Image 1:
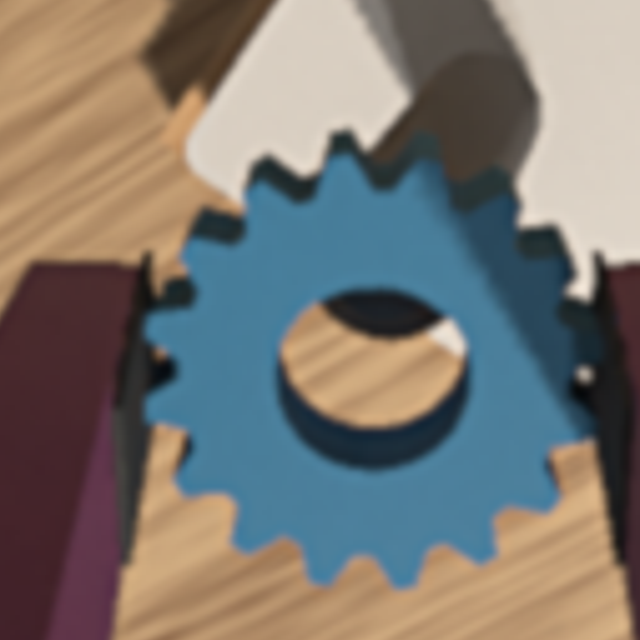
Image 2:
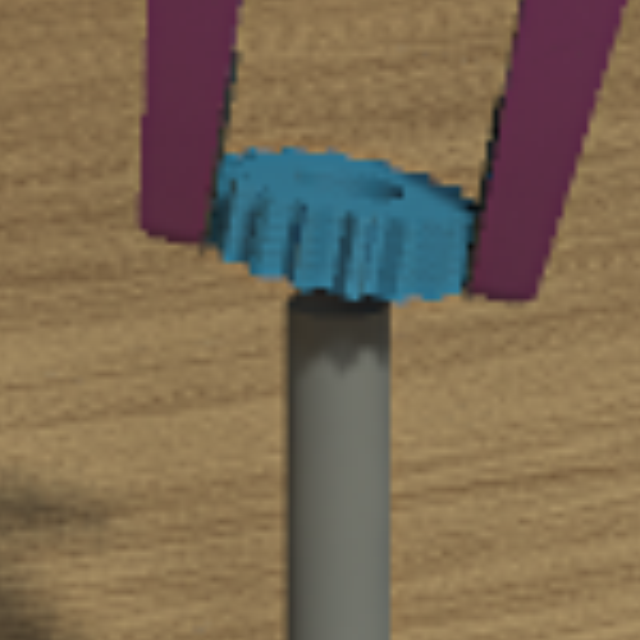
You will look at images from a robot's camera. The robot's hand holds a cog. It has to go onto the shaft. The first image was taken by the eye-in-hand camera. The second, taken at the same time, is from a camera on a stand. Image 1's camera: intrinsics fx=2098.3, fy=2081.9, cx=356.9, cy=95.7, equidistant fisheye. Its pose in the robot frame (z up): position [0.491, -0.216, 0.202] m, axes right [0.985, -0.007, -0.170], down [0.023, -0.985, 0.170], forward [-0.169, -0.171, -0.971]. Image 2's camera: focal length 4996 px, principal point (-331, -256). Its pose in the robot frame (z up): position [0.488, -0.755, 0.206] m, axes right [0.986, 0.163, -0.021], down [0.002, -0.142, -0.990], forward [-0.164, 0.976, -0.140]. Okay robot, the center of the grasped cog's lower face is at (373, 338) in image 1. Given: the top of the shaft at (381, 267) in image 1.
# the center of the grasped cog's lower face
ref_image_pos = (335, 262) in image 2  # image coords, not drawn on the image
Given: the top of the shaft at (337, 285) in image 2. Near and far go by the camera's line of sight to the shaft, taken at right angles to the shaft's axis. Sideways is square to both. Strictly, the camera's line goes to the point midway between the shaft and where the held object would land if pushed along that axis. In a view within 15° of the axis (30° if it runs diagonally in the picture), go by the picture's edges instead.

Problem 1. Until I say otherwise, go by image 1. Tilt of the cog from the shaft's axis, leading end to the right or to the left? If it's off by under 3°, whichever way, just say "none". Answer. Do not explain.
left
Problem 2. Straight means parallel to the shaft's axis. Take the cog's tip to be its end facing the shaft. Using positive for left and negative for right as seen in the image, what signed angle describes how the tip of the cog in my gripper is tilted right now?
8°
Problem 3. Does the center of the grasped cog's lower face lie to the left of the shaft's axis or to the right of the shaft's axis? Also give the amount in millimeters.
right, 1.9 mm
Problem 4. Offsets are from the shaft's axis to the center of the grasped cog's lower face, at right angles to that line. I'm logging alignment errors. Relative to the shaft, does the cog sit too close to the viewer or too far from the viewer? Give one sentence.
It sits too far from the viewer.
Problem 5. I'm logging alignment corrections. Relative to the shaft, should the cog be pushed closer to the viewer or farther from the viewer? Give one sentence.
It should be pushed closer to the viewer.
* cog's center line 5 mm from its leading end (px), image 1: (373, 362)
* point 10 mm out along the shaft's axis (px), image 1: (354, 310)
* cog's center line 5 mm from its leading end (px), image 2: (343, 215)
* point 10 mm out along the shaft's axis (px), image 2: (337, 190)
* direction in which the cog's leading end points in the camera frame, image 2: [-0.14, 0.98, 0.17]
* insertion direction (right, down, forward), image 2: [0.02, 0.99, 0.14]
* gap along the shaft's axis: 3.3 mm
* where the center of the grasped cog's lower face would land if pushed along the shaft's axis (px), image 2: (336, 294)
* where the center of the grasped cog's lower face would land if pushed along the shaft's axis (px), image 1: (381, 323)
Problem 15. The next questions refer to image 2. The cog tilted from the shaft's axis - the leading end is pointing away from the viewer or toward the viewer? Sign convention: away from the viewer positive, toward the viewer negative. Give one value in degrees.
1
